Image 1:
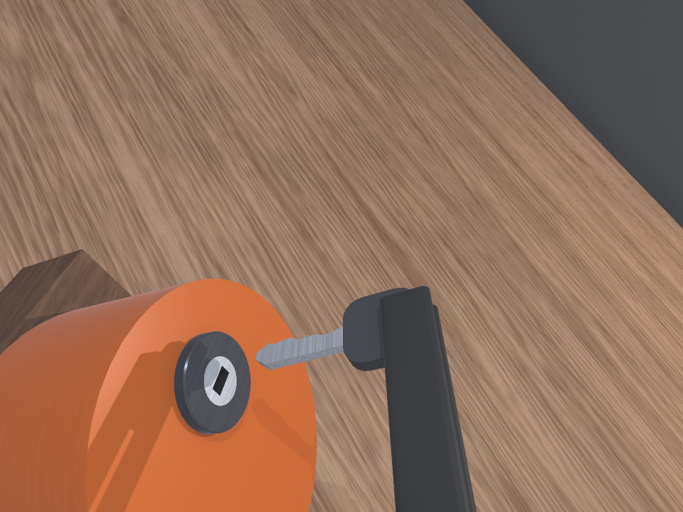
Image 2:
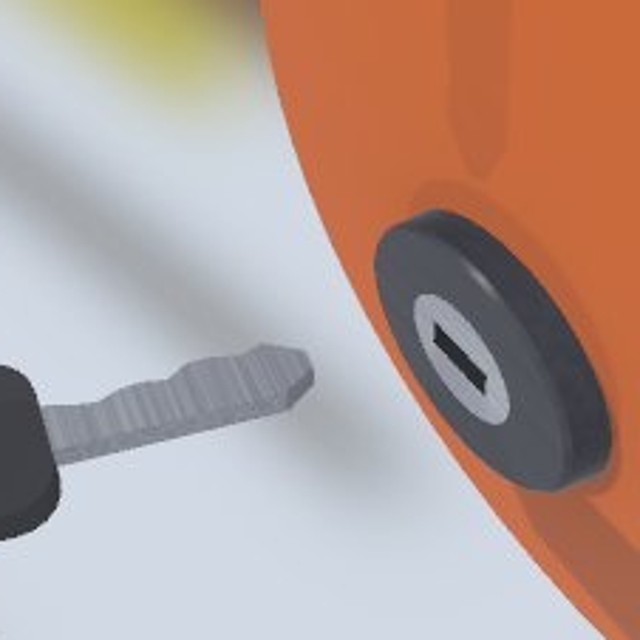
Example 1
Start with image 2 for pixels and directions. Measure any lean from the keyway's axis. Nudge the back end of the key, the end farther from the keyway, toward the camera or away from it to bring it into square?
Toward the camera
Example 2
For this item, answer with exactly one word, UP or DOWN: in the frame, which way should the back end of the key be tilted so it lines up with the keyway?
DOWN
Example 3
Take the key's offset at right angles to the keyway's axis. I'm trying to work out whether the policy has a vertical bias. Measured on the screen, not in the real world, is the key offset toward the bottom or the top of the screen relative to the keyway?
Top
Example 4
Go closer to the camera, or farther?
Closer.
